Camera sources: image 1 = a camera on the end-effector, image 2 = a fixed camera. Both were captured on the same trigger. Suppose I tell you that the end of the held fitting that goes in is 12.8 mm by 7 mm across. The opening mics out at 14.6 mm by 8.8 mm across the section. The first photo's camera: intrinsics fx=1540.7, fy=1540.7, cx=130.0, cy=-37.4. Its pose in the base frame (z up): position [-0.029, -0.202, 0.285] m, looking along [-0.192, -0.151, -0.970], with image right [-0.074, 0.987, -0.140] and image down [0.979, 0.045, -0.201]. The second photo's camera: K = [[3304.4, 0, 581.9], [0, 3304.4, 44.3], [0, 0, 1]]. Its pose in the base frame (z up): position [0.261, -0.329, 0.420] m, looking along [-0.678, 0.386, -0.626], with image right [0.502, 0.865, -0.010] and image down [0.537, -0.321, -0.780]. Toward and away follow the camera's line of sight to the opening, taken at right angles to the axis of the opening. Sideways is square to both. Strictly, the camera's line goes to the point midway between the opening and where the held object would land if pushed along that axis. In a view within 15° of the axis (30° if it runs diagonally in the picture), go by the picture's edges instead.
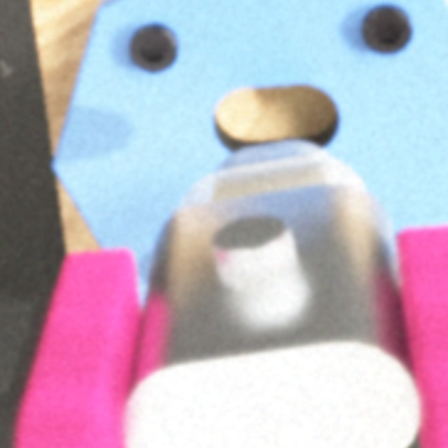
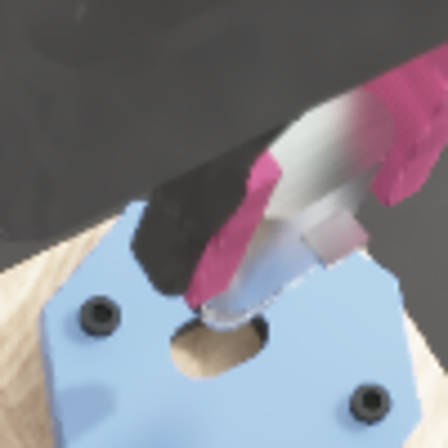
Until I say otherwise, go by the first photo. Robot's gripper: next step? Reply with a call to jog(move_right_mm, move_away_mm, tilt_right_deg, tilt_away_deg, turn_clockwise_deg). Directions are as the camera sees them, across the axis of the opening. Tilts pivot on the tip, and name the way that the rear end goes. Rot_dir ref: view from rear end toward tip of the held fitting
jog(0.2, 0.0, 0, 0, 6)

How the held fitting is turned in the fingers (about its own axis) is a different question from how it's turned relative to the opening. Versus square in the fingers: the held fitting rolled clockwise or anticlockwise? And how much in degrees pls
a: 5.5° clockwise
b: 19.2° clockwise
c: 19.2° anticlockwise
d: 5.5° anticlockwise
d

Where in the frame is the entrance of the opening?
x=276, y=121

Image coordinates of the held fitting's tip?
x=273, y=166

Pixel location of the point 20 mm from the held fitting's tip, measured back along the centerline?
x=272, y=254

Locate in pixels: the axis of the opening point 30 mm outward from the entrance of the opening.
x=274, y=240

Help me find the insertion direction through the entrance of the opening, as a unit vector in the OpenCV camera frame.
[0.10, -0.28, 0.95]

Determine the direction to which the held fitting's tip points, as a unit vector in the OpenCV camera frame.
[0.10, -0.29, 0.95]

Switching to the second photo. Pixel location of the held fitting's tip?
x=236, y=303

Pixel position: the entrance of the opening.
x=219, y=339

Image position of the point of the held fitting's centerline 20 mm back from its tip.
x=266, y=243

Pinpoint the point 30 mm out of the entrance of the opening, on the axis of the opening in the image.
x=263, y=250

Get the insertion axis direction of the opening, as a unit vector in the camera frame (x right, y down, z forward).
[-0.28, 0.46, 0.84]

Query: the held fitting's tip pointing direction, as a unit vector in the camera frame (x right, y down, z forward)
[-0.28, 0.45, 0.85]

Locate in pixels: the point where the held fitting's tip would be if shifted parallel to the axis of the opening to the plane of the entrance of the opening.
x=218, y=340

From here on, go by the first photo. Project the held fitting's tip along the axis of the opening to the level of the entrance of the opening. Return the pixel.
x=274, y=121
